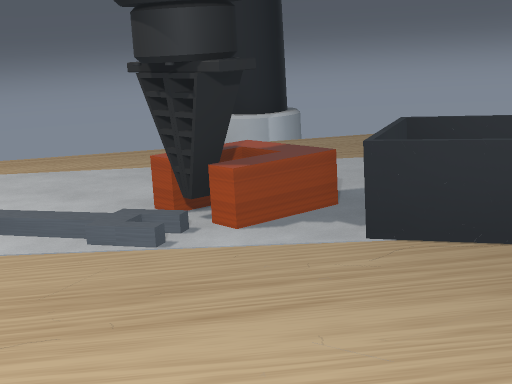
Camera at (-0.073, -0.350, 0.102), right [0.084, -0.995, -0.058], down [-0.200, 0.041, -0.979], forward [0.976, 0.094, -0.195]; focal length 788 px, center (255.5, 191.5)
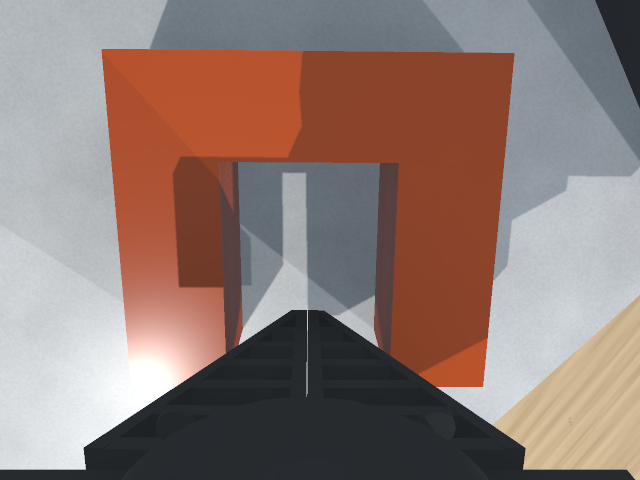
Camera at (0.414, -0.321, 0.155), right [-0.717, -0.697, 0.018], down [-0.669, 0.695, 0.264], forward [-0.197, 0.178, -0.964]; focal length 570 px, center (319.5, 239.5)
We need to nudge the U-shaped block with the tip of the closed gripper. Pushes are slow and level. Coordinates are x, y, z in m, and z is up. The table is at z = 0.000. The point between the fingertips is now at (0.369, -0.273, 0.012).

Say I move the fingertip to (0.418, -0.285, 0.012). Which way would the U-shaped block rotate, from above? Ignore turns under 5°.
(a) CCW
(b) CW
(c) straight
b
